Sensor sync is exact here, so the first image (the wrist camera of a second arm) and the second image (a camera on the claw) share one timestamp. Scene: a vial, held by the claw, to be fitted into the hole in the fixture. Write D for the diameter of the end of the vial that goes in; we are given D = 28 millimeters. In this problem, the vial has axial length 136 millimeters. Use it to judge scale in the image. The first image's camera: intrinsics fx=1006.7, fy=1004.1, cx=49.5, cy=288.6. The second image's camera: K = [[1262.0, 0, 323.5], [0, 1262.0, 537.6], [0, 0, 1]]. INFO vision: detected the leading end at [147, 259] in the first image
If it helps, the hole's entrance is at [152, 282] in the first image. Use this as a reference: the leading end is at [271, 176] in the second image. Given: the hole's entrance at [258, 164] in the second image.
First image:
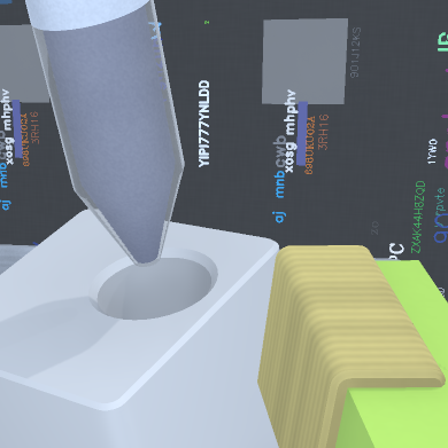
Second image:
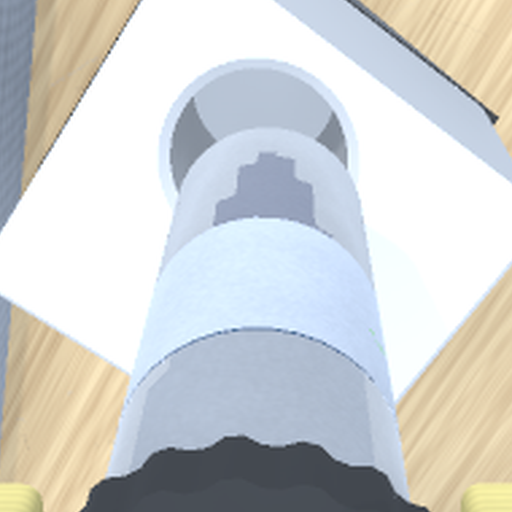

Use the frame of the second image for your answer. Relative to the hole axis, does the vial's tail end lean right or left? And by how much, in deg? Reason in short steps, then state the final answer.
Leading end at [271, 176]
50 mm back along its center line: [266, 281]
If it were straight, that would be at [266, 281]
The difference has a component of 0.0 px right
At about 7.55 px/mm, that's 0.0 / 7.55 = 0.0 mm
Its tail end leans asin(0.0 / 50) = 0° that way
=> 0°
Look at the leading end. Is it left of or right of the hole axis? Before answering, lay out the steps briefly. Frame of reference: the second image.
Leading end at [271, 176], hole at [258, 164]
Gap along the axis ≈ 8.3 mm
Pushed straight in, it lands at [271, 162]
Its miss has a component of 12.8 px right
Scale that way ≈ 5.82 px/mm
Offset = 12.8 / 5.82 = 2.2 mm
=> Right
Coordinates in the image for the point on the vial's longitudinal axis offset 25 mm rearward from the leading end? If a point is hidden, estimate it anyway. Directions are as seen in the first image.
[128, 174]
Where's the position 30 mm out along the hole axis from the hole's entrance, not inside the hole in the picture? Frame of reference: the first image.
[130, 182]
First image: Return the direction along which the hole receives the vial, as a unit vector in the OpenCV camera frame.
[0.24, 0.83, 0.50]
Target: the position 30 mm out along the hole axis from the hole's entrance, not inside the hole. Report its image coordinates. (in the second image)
[255, 217]
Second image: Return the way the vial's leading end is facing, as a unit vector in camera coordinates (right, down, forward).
[-0.02, -0.52, 0.85]
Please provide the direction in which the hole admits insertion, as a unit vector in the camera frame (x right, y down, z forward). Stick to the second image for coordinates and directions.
[-0.02, -0.52, 0.85]
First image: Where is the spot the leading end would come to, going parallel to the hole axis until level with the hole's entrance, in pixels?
[153, 286]
